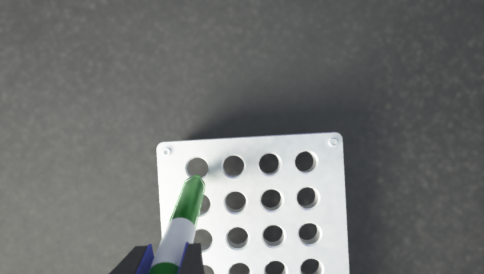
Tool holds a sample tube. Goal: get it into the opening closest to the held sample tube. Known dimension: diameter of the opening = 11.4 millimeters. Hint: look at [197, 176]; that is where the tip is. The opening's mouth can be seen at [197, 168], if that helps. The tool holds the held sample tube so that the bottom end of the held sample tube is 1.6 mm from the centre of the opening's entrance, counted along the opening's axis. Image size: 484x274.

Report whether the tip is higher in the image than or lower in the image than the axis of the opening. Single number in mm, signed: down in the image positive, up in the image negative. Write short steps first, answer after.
Tip at [197, 176], opening at [197, 168]
Gap along the axis ≈ 1.6 mm
Pushed straight in, it lands at [197, 176]
Its miss has a component of 7.7 px down in the image
Scale that way ≈ 1.9 px/mm
Offset = 7.7 / 1.9 = 4.1 mm
So: 4.1
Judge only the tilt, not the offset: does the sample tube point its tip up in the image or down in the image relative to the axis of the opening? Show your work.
Tip at [197, 176]
50 mm back along its center line: [175, 247]
If it were straight, that would be at [171, 202]
The difference has a component of 48.7 px down in the image
At about 2.98 px/mm, that's 48.7 / 2.98 = 16.3 mm
Its tail end leans asin(16.3 / 50) = 19° that way, so its tip points up in the image
So: Up
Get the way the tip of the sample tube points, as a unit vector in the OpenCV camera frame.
[-0.01, -0.34, 0.94]
